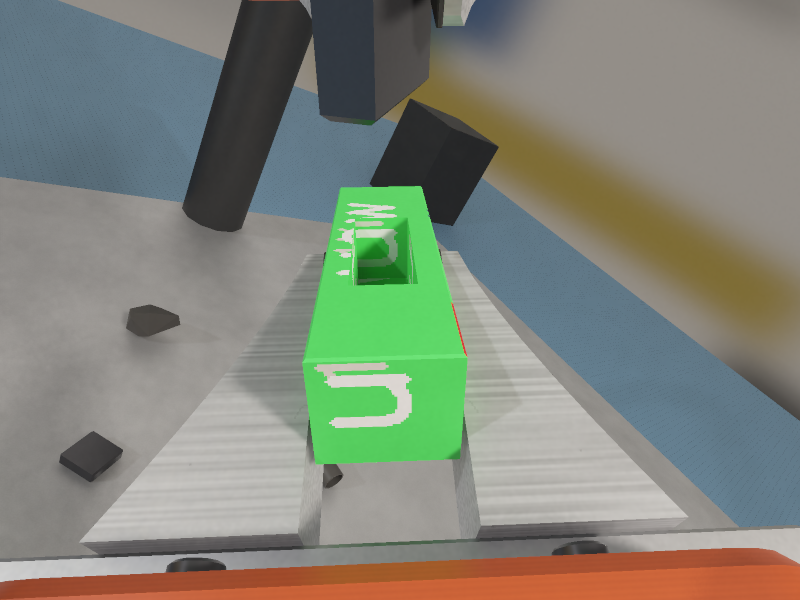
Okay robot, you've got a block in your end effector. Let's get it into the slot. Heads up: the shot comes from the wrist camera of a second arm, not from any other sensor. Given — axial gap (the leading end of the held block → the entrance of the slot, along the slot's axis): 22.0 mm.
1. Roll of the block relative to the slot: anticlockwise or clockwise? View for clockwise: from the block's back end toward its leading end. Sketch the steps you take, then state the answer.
Across its leading end, its midline runs from [363, 99] to [399, 102]
Matched to the slot, that would run from [361, 101] to [400, 101]
So it's rolled about 20° clockwise
So: clockwise
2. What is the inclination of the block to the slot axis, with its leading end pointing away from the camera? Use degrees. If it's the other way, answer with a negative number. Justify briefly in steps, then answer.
If it were straight, the block would be seen about 82° from end-on
It's seen about 76° from end-on
Its back end leans 82 - 76 = 6° nearer to the camera, so its leading end points further from the camera
So: +6
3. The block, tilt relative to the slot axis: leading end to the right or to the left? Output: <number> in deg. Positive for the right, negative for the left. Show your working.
Leading end at [381, 101]
10 mm back along its center line: [380, 19]
If it were straight, that would be at [379, 19]
The difference has a component of 0.9 px to the right
At about 7.74 px/mm, that's 0.9 / 7.74 = 0.1 mm
Its back end leans asin(0.1 / 10) = 1° that way, so its leading end points to the left
So: -1
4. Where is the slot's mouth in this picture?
[382, 246]
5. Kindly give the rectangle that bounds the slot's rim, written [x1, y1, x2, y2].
[347, 217, 418, 285]
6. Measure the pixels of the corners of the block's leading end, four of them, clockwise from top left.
[330, 121], [388, 82], [421, 85], [371, 125]
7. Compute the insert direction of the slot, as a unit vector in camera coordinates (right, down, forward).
[0.01, 0.87, 0.50]
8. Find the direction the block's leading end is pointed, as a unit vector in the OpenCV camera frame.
[-0.01, 0.81, 0.59]
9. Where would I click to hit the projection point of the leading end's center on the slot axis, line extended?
[378, 101]
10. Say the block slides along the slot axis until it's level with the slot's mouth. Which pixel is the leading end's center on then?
[384, 245]
